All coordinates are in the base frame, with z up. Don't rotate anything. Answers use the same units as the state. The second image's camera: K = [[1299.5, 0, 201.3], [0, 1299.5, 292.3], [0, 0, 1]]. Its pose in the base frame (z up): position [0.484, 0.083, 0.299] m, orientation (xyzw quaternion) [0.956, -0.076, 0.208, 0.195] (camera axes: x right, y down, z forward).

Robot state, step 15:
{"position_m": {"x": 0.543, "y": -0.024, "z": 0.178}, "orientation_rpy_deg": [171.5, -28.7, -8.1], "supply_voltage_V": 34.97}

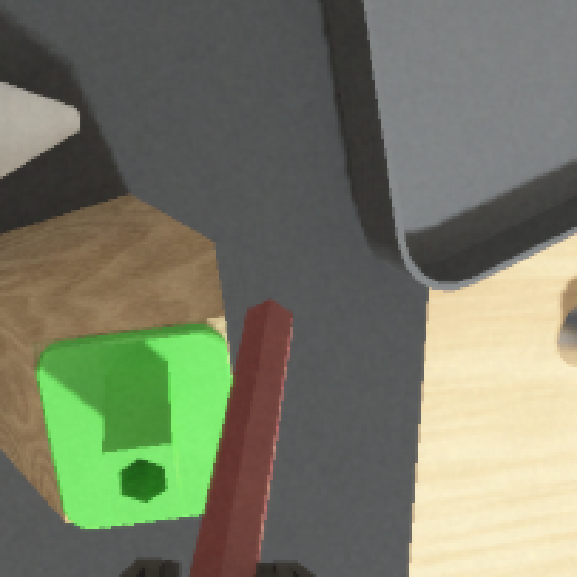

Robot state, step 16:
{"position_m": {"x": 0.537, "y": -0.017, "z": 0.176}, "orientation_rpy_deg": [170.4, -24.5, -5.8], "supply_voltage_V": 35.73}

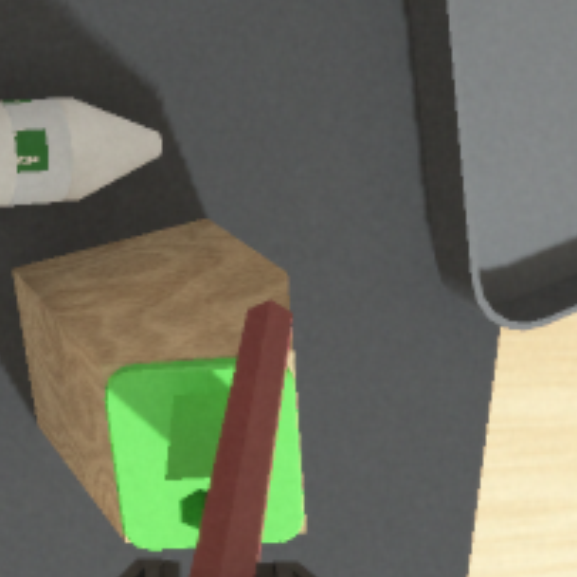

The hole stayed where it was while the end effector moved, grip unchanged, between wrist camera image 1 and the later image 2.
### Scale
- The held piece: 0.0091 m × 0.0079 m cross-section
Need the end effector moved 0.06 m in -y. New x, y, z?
{"x": 0.537, "y": -0.077, "z": 0.176}
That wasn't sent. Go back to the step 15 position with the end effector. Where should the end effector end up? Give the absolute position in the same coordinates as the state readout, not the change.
{"x": 0.543, "y": -0.024, "z": 0.178}
